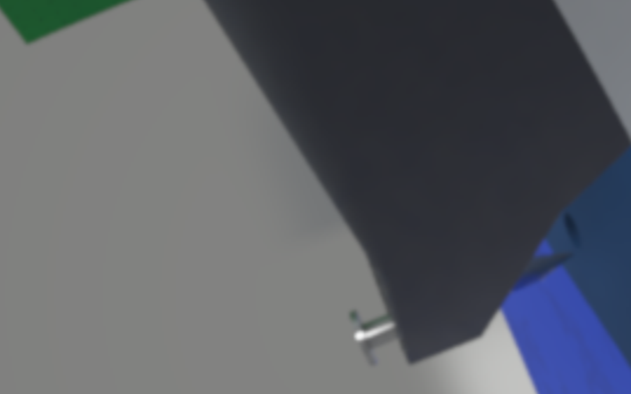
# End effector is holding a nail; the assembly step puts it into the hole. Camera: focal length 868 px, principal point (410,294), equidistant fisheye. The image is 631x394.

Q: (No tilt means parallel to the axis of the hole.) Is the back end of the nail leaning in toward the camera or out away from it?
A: away

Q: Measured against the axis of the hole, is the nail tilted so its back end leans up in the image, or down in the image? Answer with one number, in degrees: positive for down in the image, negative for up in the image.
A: 1

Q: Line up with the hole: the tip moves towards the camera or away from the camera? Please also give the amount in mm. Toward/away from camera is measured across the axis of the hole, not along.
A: Towards, 3.9 mm

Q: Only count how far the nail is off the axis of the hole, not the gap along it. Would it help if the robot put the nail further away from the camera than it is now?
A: No
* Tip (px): (572,253)
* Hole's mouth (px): (572,230)
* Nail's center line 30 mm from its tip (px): (390,327)
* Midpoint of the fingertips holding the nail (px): (430,317)
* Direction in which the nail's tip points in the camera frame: [0.93, -0.38, 0.00]

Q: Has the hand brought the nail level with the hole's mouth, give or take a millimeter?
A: Yes
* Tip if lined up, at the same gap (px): (571,231)
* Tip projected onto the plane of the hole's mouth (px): (573,253)
